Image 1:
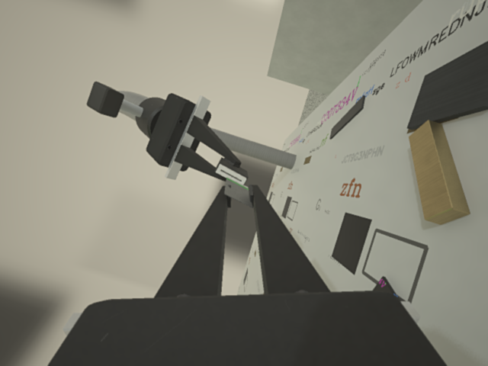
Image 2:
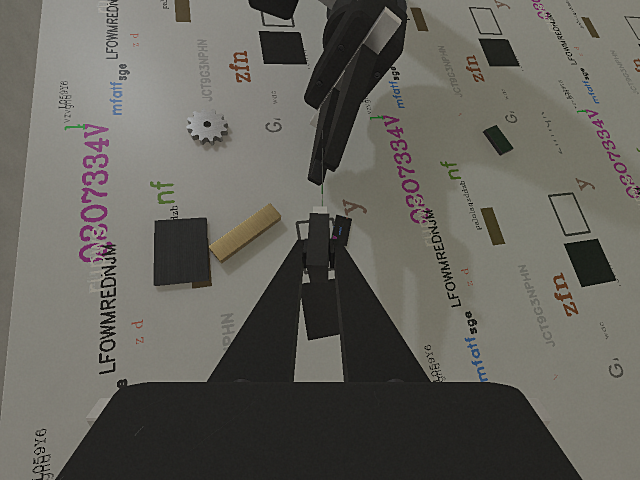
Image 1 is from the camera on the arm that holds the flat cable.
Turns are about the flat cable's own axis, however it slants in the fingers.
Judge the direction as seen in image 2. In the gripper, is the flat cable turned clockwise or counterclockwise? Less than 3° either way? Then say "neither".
Counterclockwise
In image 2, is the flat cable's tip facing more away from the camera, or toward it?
Toward
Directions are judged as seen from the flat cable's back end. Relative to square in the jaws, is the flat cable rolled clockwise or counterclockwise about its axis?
Clockwise
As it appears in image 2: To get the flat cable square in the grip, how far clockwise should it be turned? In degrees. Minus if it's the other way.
30
